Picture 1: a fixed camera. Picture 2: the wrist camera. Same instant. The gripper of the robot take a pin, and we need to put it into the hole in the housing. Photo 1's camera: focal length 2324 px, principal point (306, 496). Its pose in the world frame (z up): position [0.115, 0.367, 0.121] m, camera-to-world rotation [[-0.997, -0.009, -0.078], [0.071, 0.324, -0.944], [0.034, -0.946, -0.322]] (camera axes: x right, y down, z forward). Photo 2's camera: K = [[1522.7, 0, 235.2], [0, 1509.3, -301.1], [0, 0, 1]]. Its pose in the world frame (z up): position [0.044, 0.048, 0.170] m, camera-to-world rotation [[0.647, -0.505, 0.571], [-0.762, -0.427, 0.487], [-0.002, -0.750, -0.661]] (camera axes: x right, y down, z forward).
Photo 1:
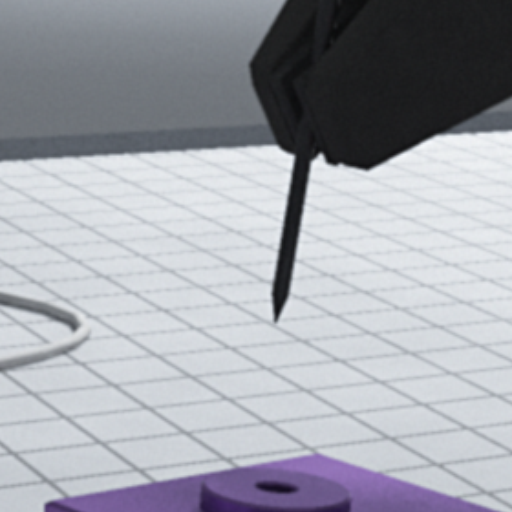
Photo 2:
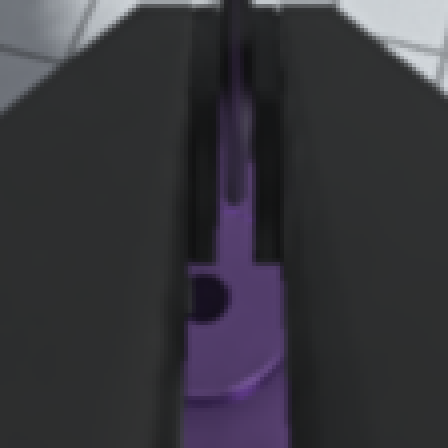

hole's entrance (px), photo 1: (276, 487)
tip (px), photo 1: (275, 323)
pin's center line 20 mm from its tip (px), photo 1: (303, 159)
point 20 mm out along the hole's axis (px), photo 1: (291, 327)
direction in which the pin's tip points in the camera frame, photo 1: [-0.17, 0.97, 0.18]
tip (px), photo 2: (234, 205)
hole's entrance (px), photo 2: (203, 296)
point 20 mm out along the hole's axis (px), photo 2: (199, 202)
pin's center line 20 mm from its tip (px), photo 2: (235, 116)
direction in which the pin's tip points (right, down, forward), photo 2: [0.00, 0.61, 0.79]
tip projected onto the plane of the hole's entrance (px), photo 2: (234, 298)
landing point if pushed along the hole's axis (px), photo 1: (261, 480)
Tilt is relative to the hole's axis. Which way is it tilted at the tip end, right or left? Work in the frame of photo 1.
left
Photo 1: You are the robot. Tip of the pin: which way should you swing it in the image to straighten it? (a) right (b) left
a
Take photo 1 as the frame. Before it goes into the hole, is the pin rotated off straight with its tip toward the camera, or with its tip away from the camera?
It's rotated with its tip toward the camera.
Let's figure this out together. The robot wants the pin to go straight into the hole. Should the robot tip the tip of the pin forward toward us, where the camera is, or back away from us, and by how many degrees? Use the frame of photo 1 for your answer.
Back away from us, 5 degrees.
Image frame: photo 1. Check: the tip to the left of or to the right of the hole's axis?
left
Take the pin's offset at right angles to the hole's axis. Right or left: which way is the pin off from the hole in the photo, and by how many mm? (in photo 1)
Left, 2.0 mm
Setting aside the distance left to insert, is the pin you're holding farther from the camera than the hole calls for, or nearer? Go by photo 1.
Farther
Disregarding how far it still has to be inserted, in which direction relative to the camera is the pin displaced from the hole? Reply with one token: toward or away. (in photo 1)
away
